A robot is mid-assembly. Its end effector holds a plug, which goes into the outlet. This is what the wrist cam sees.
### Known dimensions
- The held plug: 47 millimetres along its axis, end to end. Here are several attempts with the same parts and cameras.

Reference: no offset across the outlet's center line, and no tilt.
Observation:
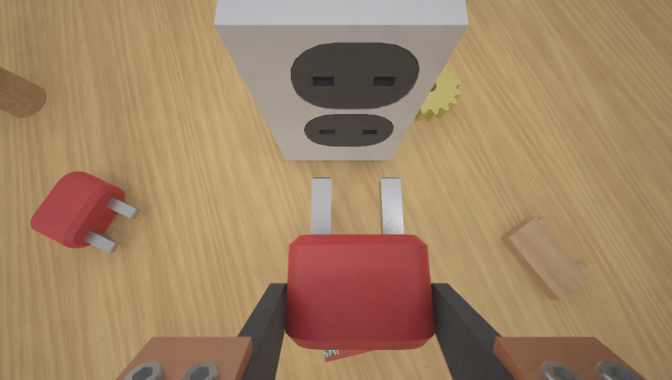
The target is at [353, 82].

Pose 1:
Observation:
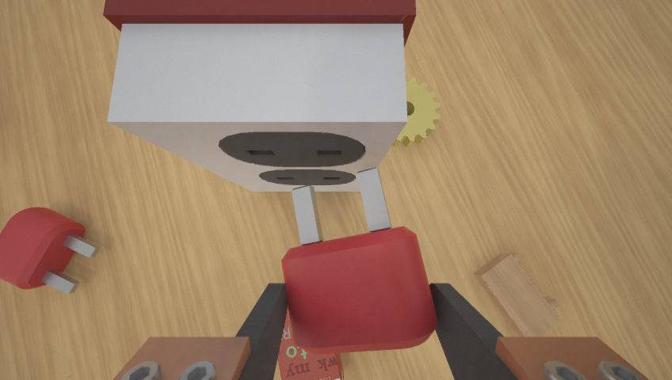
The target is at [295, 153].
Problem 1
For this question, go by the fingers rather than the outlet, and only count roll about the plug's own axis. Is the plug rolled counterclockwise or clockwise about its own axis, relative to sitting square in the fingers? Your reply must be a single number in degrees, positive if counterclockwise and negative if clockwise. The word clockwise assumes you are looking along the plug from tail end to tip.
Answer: 18
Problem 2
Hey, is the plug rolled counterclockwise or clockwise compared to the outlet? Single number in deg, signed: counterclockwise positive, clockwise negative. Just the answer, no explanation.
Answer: 18
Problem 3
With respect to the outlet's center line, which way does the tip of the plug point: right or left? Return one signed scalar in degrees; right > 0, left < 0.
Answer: -11
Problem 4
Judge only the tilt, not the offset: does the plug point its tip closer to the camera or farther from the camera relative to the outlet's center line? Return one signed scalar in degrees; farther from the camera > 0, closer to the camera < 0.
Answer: 2
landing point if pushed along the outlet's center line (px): [333, 153]
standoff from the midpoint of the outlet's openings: 0.0085 m

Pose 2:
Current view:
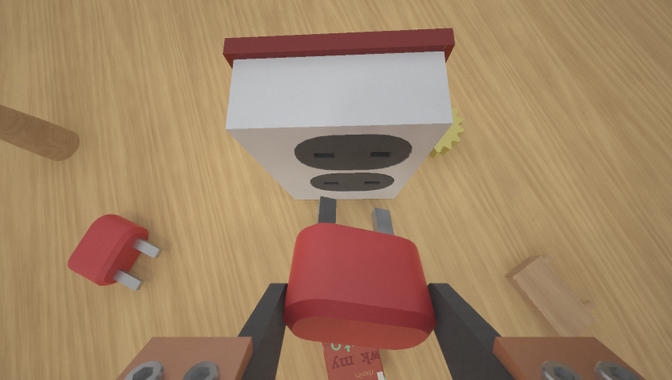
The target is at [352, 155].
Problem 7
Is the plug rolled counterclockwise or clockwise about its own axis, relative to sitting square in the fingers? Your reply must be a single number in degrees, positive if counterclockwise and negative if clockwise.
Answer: -15
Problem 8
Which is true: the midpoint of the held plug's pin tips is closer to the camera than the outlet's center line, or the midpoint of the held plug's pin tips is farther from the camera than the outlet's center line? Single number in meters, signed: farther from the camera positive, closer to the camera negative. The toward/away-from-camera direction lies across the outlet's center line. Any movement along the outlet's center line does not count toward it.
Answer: 0.0062
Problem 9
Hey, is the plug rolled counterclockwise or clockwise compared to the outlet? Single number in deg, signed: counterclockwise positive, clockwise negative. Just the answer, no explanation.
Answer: -18
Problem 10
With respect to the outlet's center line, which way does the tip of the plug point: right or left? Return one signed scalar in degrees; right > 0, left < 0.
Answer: -1
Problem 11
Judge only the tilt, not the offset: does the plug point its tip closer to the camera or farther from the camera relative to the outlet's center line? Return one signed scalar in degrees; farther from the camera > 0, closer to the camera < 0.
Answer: 34
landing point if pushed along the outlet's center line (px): [353, 161]
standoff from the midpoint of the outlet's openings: 0.0188 m

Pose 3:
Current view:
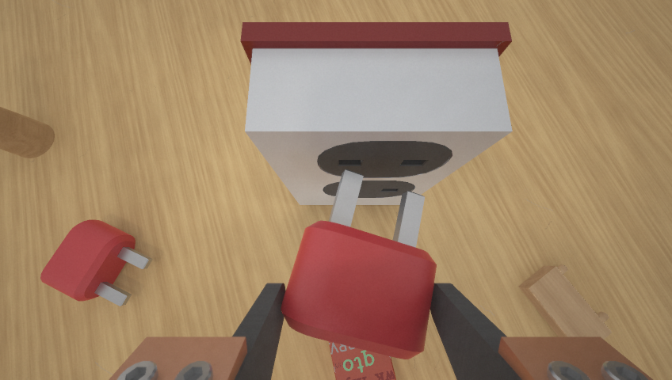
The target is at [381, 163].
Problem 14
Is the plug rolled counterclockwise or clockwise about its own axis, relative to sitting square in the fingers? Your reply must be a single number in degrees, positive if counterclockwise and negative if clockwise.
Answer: -13
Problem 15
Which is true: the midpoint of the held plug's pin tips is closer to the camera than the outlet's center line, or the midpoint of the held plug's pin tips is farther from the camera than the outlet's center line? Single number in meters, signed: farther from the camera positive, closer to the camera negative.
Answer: -0.0022
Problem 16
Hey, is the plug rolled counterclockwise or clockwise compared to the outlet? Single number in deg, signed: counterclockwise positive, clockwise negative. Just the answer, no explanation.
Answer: -12
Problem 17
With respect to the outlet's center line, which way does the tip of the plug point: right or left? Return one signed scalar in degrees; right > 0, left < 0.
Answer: 14
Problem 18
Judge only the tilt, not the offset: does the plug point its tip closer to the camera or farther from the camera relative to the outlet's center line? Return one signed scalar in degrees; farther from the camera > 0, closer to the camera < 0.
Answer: 6
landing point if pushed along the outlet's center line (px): [382, 160]
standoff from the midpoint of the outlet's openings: 0.0081 m

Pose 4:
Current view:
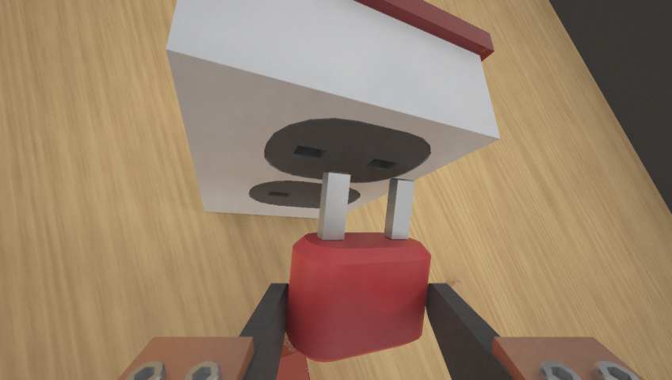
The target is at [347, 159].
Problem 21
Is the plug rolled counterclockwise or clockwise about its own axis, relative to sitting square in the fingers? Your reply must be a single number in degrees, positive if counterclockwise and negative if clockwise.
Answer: -24
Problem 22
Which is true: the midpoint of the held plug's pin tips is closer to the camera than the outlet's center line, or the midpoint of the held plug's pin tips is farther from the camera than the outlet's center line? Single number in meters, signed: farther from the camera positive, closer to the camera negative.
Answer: 0.0040
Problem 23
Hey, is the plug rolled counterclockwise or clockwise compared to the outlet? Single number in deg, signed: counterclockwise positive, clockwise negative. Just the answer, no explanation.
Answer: -1
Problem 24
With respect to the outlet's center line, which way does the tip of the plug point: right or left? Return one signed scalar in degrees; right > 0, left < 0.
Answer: 9
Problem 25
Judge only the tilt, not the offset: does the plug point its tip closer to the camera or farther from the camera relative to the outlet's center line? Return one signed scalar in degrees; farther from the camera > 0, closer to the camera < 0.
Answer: -20
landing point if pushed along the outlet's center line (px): [370, 163]
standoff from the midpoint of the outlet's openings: 0.0037 m

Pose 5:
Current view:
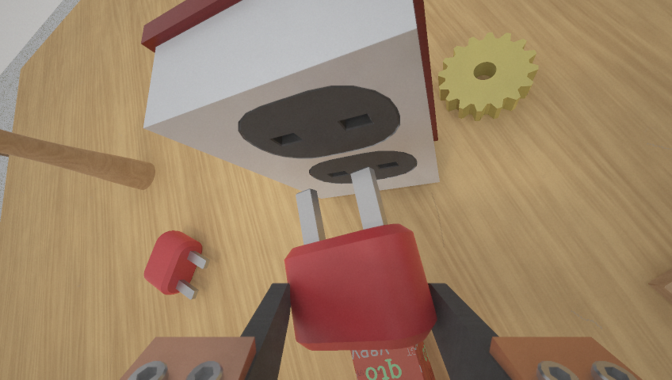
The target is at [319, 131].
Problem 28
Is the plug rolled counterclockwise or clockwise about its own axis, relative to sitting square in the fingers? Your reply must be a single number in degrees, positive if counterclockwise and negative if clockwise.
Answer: 31
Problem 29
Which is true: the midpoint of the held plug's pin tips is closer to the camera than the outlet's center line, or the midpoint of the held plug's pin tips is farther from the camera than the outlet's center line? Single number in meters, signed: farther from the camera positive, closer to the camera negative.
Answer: 0.0140
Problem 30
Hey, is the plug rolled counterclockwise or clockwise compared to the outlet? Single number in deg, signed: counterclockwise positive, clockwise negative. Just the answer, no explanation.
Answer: 7
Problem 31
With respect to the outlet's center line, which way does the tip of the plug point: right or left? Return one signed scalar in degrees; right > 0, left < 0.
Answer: -9
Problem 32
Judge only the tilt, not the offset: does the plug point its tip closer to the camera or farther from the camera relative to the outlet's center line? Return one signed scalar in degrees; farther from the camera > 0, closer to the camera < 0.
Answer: 1
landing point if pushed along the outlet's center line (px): [330, 150]
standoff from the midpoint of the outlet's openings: 0.0108 m

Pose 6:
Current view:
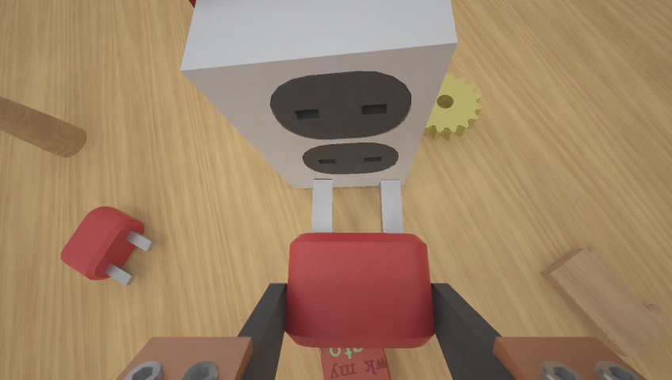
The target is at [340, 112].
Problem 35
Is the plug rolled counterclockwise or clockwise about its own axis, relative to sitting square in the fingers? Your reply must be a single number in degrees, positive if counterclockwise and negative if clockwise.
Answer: 0
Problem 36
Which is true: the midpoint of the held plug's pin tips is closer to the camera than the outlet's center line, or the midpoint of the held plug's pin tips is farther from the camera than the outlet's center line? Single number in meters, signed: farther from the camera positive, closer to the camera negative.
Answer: 0.0079
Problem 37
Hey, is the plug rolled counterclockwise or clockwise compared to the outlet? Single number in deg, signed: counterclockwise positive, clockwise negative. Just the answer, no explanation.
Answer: -8
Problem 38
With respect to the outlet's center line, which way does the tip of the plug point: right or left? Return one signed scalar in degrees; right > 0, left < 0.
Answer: 0
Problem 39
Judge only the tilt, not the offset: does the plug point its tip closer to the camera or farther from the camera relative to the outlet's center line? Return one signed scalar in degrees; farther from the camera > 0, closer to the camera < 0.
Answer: 0
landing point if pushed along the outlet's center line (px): [355, 125]
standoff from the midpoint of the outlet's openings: 0.0209 m

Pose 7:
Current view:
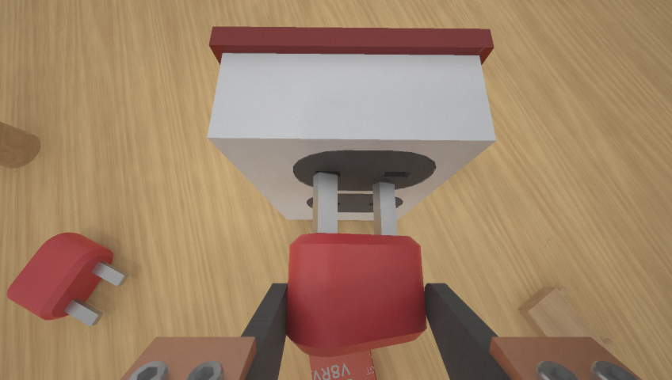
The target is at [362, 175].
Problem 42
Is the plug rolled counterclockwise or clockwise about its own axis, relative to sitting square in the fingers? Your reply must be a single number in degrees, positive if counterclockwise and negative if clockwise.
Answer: -27
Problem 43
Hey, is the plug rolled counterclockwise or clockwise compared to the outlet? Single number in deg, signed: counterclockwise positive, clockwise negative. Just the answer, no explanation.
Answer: -27
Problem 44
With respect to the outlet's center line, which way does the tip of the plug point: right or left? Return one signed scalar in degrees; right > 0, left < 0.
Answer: 0
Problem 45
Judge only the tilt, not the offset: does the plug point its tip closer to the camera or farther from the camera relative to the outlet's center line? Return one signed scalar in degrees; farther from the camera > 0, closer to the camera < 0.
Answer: -4
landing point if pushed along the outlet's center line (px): [356, 175]
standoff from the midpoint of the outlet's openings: 0.0013 m
